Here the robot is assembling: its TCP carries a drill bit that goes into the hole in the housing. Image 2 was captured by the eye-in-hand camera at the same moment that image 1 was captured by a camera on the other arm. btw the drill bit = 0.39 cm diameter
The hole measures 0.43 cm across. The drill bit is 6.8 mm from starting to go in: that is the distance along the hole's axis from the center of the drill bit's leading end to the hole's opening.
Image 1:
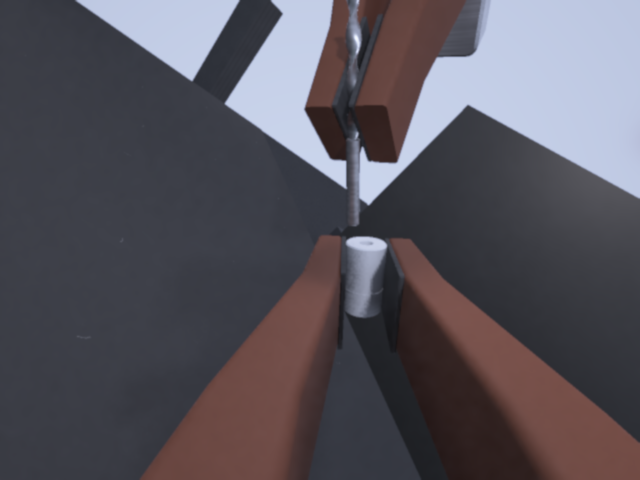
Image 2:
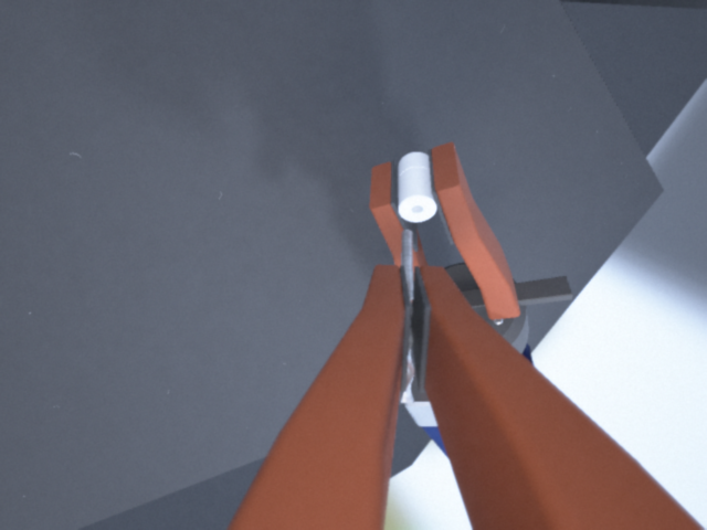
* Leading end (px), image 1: (352, 224)
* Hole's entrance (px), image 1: (366, 242)
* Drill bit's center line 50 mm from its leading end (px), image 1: (353, 29)
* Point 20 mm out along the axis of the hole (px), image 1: (370, 180)
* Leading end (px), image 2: (406, 232)
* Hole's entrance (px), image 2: (417, 210)
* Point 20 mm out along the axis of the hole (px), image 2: (419, 255)
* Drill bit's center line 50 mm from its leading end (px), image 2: (407, 379)
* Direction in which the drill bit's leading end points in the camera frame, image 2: [0.07, -0.90, 0.44]
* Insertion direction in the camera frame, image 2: [0.07, -0.83, 0.56]
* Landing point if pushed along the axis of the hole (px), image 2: (406, 217)
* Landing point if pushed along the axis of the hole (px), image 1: (351, 244)
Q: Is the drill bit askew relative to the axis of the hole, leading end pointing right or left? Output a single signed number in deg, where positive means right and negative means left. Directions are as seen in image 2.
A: 1
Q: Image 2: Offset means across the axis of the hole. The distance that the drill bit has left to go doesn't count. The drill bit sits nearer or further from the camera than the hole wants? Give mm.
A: Further, 3.7 mm.
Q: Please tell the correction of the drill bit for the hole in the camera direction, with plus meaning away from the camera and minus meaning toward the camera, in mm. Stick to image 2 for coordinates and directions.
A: -3.7 mm
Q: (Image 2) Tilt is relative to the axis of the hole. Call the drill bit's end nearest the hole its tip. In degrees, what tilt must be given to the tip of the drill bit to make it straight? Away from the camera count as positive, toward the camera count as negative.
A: +8°
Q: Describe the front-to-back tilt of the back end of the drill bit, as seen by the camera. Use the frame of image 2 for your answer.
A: Leaning away from the camera
